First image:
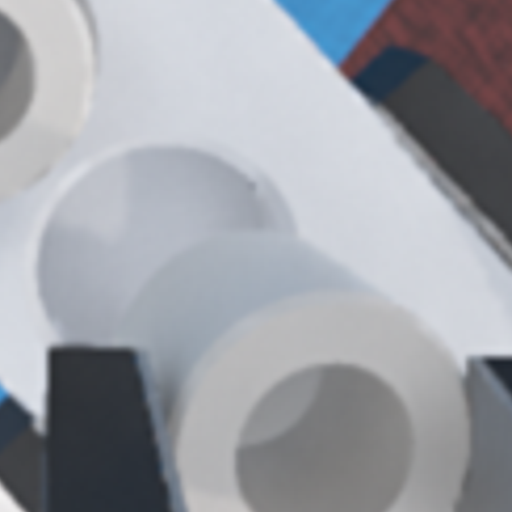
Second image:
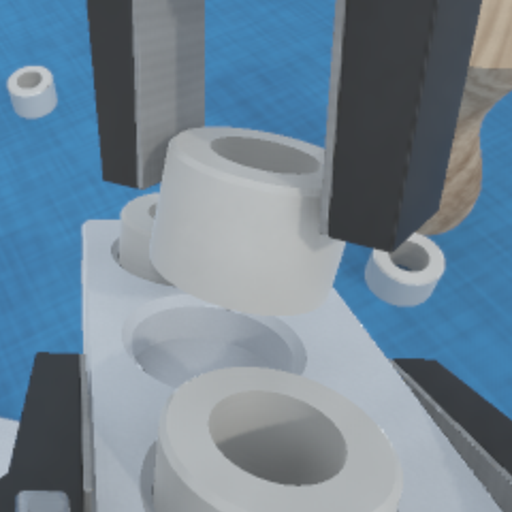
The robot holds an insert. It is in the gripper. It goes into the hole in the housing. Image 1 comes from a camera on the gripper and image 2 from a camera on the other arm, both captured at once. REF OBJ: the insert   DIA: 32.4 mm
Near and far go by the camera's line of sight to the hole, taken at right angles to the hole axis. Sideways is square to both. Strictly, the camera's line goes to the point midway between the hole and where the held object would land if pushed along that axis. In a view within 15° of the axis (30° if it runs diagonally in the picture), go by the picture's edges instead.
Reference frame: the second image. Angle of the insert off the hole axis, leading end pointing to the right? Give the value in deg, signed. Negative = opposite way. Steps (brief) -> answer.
Leading end at (236, 265)
20 mm back along its center line: (262, 163)
If it were straight, that would be at (249, 162)
The difference has a component of 12.9 px to the right
At about 6.08 px/mm, that's 12.9 / 6.08 = 2.1 mm
Its back end leans asin(2.1 / 20) = 6° that way, so its leading end points to the left
Answer: -6
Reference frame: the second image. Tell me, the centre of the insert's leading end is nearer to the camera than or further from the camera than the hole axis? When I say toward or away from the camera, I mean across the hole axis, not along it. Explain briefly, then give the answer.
The second image: leading end at (236, 265), hole at (211, 339)
The first image: leading end at (246, 368), hole at (163, 272)
Let g be the gap along the axis, d the offset away from the second image's camera, and s the offset to the right in the second image
s ≈ 3.1 mm
In the second image it looks 13.9 mm out along the axis: 0.84 g + 0.55 d - 0.01 s = 13.9
In the first image it looks 13.8 mm out along the axis: 0.41 g - 0.91 d + 0.01 s = 13.8
Solving: g = 20.5 mm, d = -5.9 mm
Answer: Nearer
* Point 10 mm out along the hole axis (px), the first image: (179, 302)
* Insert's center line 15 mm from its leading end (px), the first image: (298, 424)
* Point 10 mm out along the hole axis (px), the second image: (216, 297)
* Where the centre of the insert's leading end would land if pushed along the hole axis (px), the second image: (225, 359)
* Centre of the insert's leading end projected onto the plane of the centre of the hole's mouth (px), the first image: (204, 298)
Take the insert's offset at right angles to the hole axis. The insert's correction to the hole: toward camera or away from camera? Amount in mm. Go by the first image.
Toward camera, 6.0 mm.
